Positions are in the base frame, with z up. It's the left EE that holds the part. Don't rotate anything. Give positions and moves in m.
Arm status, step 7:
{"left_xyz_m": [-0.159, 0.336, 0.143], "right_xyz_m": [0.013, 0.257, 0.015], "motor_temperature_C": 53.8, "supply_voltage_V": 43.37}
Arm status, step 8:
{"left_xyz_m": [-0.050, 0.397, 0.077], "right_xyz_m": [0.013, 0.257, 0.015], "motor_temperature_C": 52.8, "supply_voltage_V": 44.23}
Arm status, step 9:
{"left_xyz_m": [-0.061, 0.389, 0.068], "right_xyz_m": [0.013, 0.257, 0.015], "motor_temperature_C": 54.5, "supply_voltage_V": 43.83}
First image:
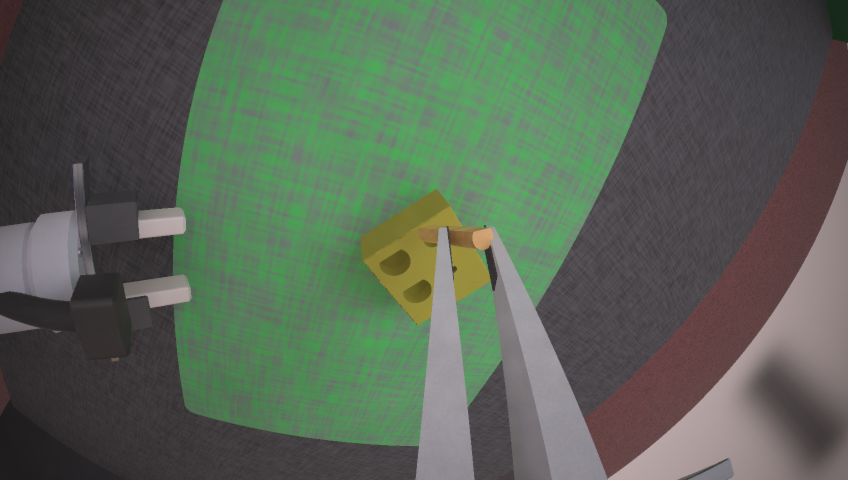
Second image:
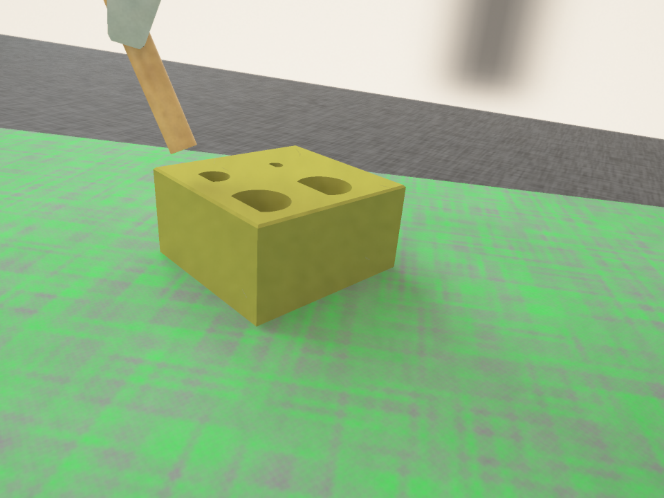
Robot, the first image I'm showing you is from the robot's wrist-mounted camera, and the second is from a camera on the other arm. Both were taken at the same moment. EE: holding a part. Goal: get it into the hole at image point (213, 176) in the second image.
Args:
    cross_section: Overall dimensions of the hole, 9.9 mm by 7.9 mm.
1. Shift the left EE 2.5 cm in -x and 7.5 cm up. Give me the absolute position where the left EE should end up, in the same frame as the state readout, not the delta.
[-0.086, 0.389, 0.143]
